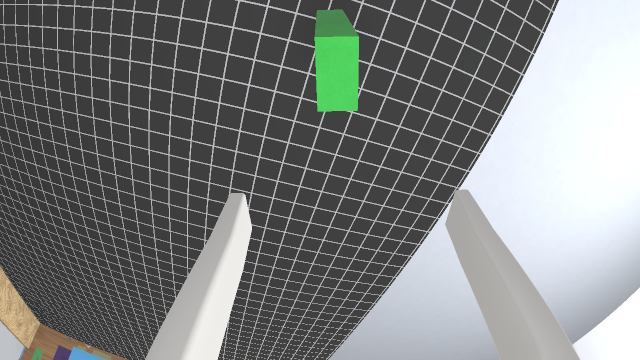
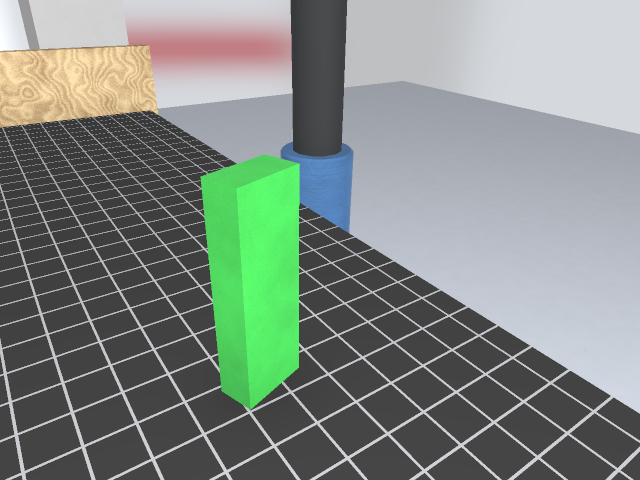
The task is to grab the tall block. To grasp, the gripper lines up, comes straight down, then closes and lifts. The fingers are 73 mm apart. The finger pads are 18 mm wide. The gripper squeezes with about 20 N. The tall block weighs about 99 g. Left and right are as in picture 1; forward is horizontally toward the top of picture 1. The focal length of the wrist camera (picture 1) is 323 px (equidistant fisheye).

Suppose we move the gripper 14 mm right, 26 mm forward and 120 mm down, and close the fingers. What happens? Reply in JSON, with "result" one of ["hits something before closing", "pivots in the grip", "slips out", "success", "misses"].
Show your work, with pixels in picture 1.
Open fingertips: (302, 52) and (415, 54)
Their height above the table: 80 mm
Way in: clear.
The fingers overlap it by 44 mm from their tips.
Width at the pads: 27 mm
Once gripped, the pads press on it head-on.
Weight: about 99 g
Center of mass: (332, 48), 2 mm horizontally from the middle of where it's gripped
The pads can hold that.
Answer: {"result": "success"}

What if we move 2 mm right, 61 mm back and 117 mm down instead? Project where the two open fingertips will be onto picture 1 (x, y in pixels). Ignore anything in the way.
(288, 168) and (385, 167)

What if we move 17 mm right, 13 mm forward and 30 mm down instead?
(300, 138) and (470, 138)

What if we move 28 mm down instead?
(260, 168) and (430, 166)

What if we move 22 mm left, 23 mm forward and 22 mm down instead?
(197, 127) and (391, 123)

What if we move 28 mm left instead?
(178, 210) and (377, 210)

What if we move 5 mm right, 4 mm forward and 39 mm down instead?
(275, 146) and (435, 145)

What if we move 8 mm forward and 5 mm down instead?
(248, 186) and (450, 183)
